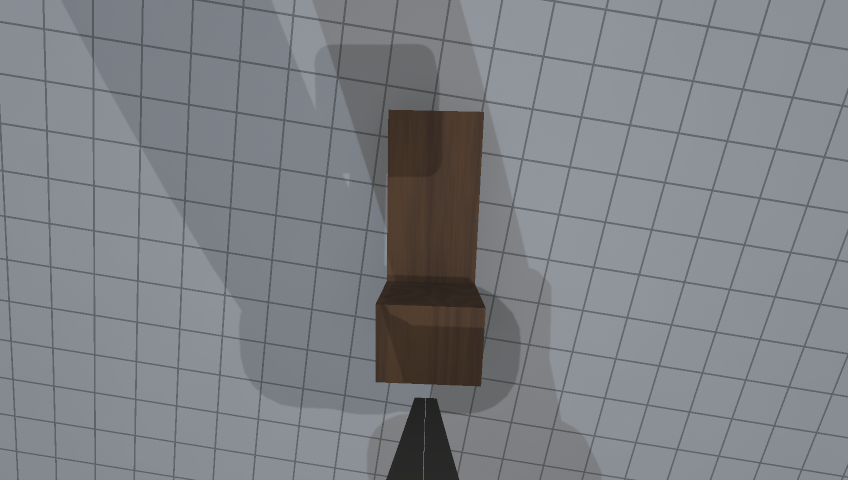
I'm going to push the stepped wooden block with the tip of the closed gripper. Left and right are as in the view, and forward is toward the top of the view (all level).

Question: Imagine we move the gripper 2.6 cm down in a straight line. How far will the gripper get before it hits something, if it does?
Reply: All the way
